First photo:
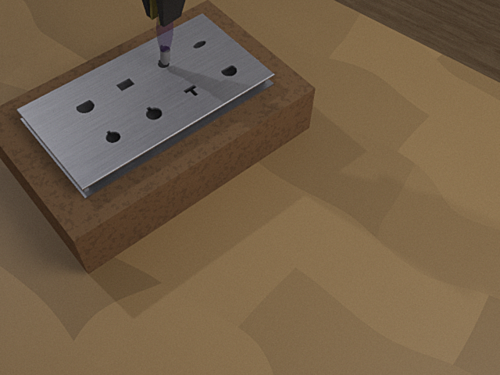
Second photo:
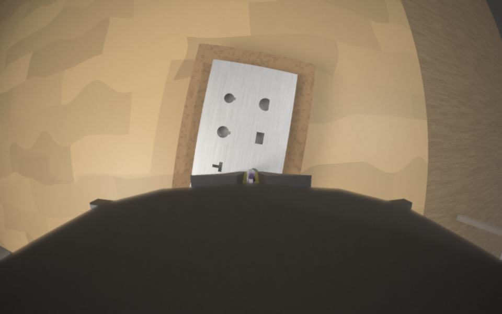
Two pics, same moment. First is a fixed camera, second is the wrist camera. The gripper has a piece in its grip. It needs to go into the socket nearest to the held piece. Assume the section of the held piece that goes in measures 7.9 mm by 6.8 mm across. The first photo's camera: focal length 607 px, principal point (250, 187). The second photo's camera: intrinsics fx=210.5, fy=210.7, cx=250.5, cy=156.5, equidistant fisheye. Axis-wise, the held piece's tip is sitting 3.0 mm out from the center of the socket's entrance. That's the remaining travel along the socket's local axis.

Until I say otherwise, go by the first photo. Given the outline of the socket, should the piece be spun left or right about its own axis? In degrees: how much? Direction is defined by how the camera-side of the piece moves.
3° left
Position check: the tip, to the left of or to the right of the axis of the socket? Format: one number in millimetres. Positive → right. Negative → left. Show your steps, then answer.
Tip at (165, 63), socket at (163, 64)
Gap along the axis ≈ 3.0 mm
Pushed straight in, it lands at (165, 66)
Its miss has a component of 1.8 px right
Scale that way ≈ 1.48 px/mm
Offset = 1.8 / 1.48 = 1.2 mm
So: 1.2
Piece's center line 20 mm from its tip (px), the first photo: (165, 40)
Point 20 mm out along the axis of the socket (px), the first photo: (160, 41)
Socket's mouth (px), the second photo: (253, 172)
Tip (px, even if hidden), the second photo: (251, 172)
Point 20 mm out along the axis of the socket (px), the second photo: (255, 175)
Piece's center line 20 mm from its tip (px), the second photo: (251, 177)
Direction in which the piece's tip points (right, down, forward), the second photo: [0.00, -0.12, 0.99]
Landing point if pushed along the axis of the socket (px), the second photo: (250, 171)
